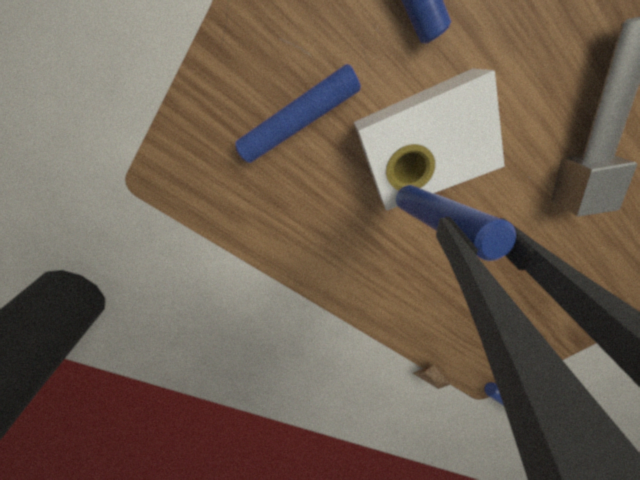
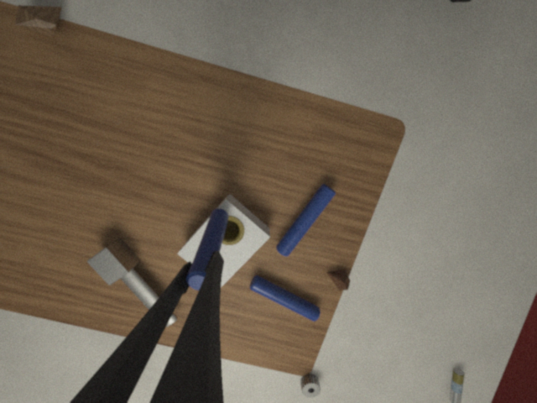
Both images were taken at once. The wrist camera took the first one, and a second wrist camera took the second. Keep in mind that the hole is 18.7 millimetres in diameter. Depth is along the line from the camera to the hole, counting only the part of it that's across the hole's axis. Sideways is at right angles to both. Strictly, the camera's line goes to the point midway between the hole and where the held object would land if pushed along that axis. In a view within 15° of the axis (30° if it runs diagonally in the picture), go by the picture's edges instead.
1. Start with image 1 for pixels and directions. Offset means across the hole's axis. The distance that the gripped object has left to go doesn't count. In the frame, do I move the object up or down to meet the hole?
up
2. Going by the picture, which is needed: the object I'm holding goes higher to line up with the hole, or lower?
higher
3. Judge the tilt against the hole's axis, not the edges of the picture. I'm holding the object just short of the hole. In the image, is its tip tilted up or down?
Down
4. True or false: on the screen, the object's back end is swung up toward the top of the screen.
True
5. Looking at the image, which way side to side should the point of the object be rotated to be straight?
Right
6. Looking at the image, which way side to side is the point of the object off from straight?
Left
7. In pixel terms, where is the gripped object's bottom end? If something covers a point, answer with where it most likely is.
(407, 197)
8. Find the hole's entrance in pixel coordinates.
(410, 169)
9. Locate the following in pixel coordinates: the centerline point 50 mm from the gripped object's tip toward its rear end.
(452, 220)
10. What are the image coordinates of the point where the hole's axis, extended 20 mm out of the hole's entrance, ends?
(421, 182)
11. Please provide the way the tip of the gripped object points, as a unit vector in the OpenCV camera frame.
[-0.11, -0.33, 0.94]
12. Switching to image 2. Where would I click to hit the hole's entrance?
(228, 230)
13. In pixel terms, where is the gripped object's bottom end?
(220, 215)
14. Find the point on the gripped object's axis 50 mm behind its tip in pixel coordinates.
(208, 251)
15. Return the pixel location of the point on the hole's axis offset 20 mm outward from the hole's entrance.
(225, 239)
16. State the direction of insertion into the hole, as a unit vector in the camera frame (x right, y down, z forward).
[0.00, -0.23, 0.97]
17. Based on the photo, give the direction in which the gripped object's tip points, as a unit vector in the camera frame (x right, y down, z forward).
[0.01, -0.46, 0.89]
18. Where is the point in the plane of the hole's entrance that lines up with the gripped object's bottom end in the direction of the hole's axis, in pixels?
(220, 214)
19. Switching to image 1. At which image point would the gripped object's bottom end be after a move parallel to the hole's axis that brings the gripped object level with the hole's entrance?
(406, 196)
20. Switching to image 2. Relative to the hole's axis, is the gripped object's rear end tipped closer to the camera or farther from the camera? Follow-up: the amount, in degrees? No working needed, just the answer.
farther, 13°
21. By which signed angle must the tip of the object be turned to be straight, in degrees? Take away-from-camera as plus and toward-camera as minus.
+13°
